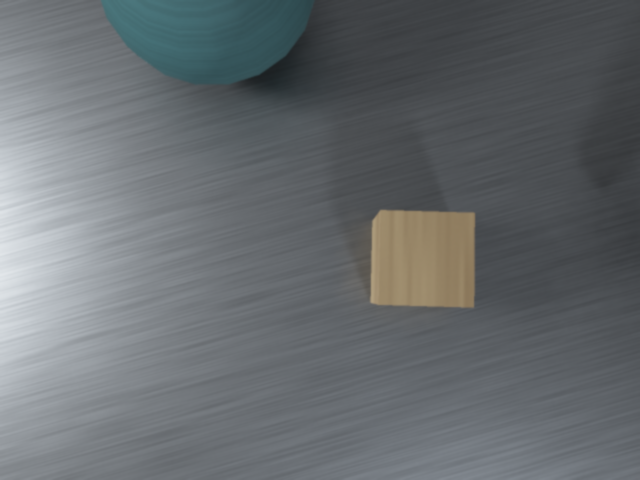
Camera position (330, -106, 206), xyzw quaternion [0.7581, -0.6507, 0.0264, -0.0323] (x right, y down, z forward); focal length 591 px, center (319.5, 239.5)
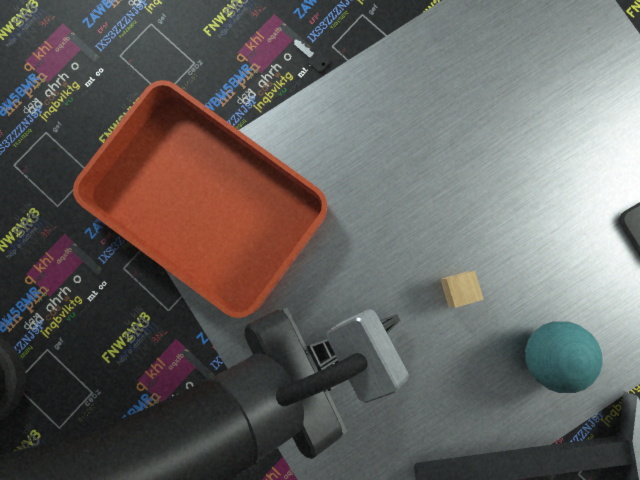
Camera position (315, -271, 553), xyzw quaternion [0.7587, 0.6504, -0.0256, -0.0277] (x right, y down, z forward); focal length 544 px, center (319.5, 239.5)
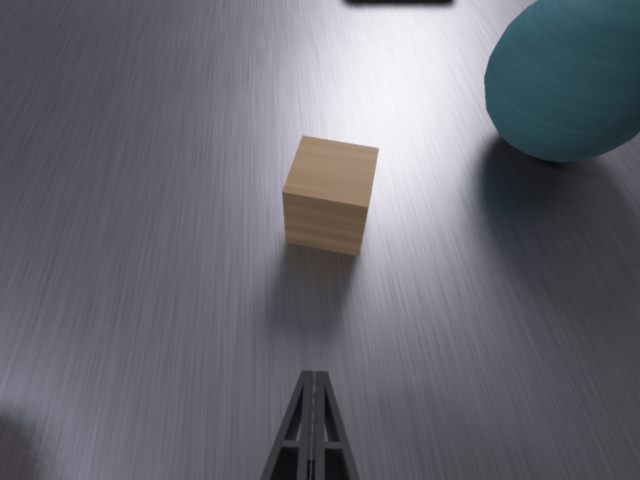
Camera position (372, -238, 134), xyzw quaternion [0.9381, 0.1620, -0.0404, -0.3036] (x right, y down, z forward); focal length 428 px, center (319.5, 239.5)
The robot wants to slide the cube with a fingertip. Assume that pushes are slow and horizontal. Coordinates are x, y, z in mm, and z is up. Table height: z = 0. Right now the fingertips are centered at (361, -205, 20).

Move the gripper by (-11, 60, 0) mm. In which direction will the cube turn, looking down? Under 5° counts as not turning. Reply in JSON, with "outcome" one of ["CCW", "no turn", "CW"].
{"outcome": "CCW"}

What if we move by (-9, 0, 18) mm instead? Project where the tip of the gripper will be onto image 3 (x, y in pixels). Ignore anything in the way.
(276, 348)

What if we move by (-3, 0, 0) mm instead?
(304, 381)

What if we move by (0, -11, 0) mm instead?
(299, 426)
